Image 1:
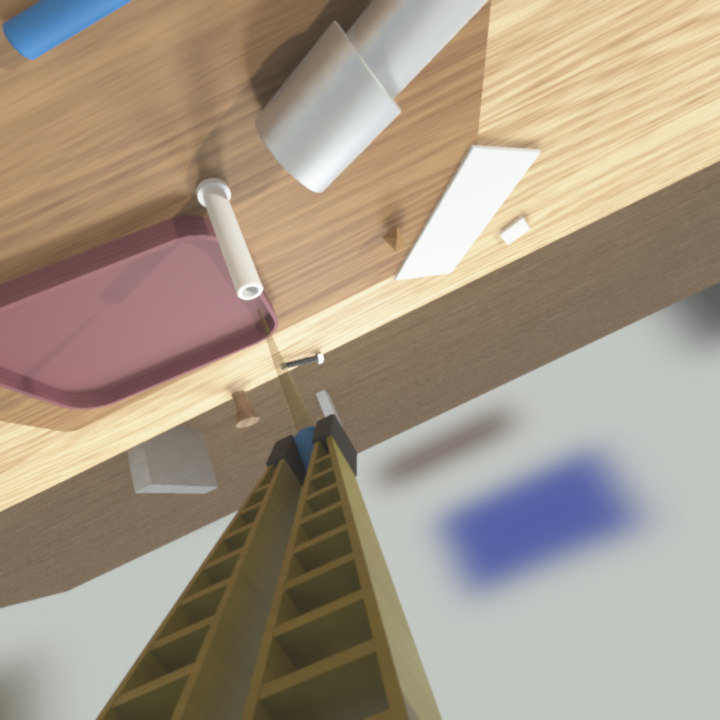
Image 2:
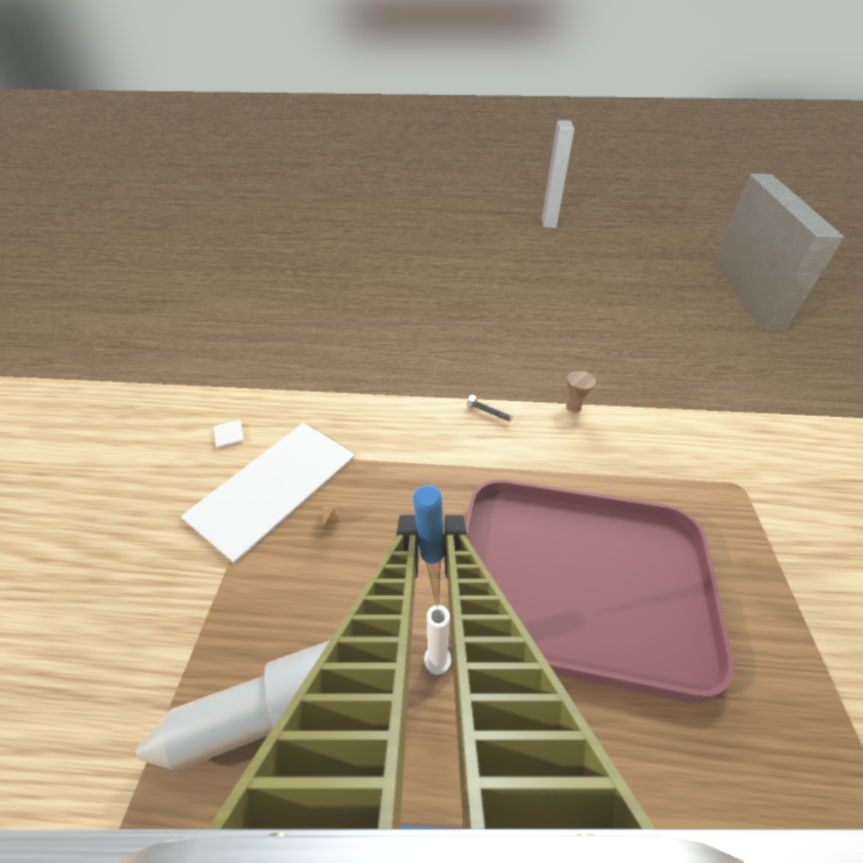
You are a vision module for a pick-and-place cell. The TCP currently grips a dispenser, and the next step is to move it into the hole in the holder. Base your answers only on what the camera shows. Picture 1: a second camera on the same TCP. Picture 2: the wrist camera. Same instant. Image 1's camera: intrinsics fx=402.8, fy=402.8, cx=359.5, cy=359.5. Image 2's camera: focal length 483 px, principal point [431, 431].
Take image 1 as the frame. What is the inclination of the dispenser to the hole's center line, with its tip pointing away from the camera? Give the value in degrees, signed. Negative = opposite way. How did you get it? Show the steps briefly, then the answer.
If it were straight, the dispenser would be seen about 57° from end-on
It's seen about 52° from end-on
Its back end leans 57 - 52 = 5° nearer to the camera, so its tip points further from the camera
=> 5
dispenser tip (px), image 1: [258, 309]
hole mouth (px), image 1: [250, 291]
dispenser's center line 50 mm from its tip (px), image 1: [301, 421]
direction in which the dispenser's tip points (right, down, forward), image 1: [-0.40, -0.80, 0.44]
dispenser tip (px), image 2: [437, 606]
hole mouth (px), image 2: [438, 616]
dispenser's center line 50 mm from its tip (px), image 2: [433, 558]
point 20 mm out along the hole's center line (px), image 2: [438, 596]
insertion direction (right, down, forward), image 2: [0.00, 0.69, 0.72]
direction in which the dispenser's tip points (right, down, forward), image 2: [0.04, 0.63, 0.77]
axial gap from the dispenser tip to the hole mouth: 8.8 mm
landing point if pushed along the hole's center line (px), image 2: [437, 615]
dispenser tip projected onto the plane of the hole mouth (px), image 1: [251, 291]
